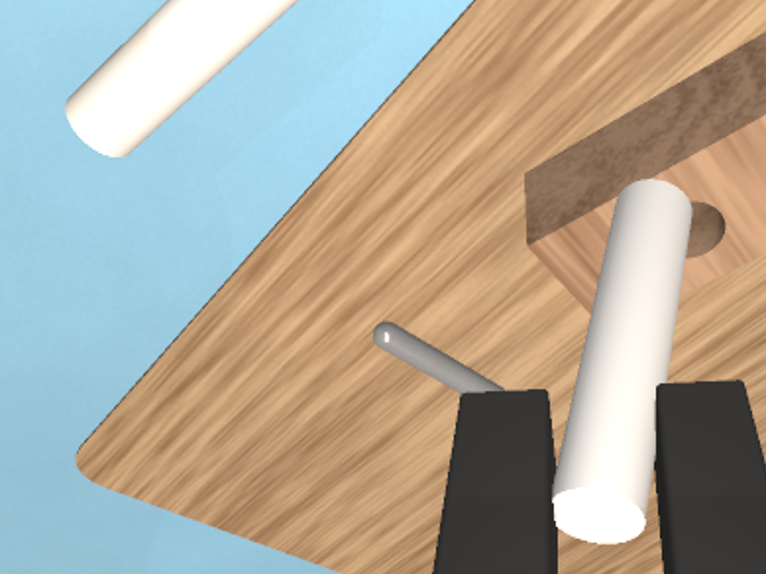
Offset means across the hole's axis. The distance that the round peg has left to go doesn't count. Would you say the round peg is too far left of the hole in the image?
Yes
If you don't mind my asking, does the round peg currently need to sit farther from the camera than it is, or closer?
farther
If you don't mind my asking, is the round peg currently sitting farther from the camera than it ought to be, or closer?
closer
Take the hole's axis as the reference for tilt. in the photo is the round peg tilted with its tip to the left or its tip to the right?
right
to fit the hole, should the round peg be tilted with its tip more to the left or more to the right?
left
